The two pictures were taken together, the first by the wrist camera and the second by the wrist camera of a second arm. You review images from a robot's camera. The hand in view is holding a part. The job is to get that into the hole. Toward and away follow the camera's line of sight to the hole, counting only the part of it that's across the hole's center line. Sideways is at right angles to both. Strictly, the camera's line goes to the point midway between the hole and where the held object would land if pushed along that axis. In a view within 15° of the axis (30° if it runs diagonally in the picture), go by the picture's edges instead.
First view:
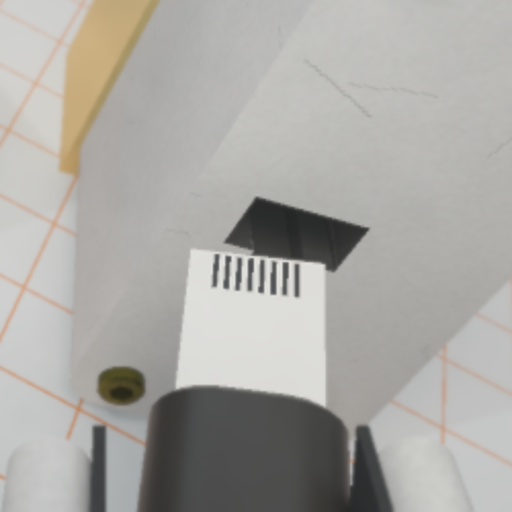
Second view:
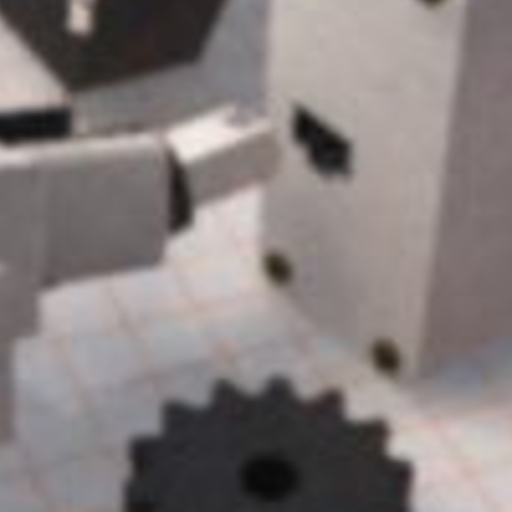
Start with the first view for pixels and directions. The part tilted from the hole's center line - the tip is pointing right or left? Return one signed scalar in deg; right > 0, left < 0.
+8
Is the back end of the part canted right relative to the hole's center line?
No
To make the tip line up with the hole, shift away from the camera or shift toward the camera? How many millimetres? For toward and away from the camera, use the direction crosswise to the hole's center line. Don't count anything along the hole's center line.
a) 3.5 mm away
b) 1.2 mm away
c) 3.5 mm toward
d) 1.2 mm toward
a
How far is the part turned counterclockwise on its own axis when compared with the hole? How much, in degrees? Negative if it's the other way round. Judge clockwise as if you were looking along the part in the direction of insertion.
+22
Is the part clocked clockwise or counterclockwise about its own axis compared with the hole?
Counterclockwise
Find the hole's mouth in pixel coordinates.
[296, 235]
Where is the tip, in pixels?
[254, 277]
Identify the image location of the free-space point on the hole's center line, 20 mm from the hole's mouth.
[328, 432]
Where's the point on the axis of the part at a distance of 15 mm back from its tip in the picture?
[246, 436]
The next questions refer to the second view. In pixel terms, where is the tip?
[257, 136]
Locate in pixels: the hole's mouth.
[321, 141]
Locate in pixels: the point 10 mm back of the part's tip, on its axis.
[196, 162]
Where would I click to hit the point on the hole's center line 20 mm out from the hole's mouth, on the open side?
[210, 197]
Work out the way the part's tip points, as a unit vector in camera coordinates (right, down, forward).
[0.83, -0.27, 0.49]
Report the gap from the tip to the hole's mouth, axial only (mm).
6.9 mm
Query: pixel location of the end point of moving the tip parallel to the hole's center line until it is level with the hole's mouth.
[295, 118]
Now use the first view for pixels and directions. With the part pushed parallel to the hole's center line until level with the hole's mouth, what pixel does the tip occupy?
[247, 216]
